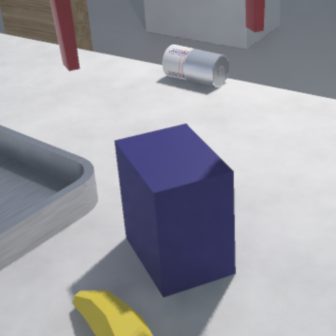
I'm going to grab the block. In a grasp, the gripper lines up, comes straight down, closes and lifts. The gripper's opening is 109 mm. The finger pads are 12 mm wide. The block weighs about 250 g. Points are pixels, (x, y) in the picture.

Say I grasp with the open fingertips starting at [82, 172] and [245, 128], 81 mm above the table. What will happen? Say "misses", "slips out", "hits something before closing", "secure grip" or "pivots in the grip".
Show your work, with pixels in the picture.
Way in: clear.
Between the pads: nothing. They close 4 mm short of it.
Answer: misses
